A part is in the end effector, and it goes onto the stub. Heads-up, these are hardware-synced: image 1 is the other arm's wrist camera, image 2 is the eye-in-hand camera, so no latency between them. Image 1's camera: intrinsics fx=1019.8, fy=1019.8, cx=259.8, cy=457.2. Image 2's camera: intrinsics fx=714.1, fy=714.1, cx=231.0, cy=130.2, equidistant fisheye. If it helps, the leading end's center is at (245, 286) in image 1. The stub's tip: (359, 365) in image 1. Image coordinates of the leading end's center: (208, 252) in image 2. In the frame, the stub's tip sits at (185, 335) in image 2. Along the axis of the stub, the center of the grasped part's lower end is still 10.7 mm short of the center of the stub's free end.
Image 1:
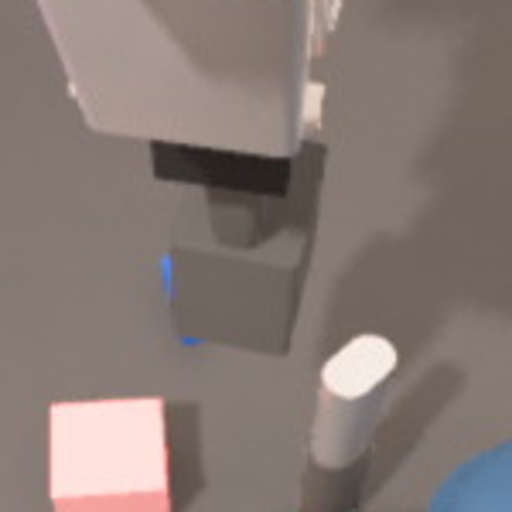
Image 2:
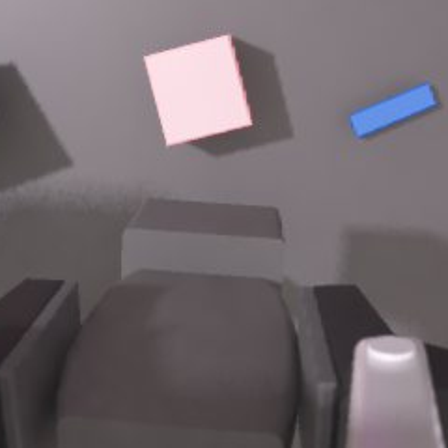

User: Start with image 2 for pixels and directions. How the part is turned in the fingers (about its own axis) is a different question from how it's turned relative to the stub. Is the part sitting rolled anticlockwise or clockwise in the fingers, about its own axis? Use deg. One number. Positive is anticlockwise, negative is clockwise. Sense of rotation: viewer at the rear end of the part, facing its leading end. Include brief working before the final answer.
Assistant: Across its leading end, its midline runs from (141, 247) to (276, 257)
Square in the fingers, that would run from (141, 251) to (276, 253)
So it's rolled about 4° clockwise
Answer: -4

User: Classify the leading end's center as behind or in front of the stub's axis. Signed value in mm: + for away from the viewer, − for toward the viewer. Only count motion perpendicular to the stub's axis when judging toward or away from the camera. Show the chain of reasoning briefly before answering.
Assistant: Image 2: leading end at (208, 252), stub at (185, 335)
Image 1: leading end at (245, 286), stub at (359, 365)
Let g be the gap along the axis, d the offset away from image 2's camera, and s the offset to the right in image 2
s ≈ 1.1 mm
In image 2 it looks -17.2 mm out along the axis: 0.4 g + 0.92 d - 0.01 s = -17.2
In image 1 it looks 9.3 mm out along the axis: 0.57 g - 0.1 d + 0.82 s = 9.3
Solving: g = 10.6 mm, d = -23.3 mm
Answer: -23.3

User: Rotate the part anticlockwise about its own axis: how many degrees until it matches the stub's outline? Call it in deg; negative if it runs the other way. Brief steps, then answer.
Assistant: Across its leading end, its midline runs from (141, 247) to (276, 257)
Matched to the stub, that would run from (153, 213) to (262, 290)
So it's rolled about 33° anticlockwise
Answer: -33
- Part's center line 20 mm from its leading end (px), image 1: (249, 210)
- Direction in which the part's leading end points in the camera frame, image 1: [-0.04, 0.48, 0.88]
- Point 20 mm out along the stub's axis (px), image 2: (177, 374)
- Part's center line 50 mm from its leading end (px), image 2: (187, 357)
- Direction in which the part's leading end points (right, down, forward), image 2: [0.03, -0.12, 0.99]
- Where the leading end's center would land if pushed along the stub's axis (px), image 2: (211, 238)
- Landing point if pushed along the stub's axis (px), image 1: (243, 322)

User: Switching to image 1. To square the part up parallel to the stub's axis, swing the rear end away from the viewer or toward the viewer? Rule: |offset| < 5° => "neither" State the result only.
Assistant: neither
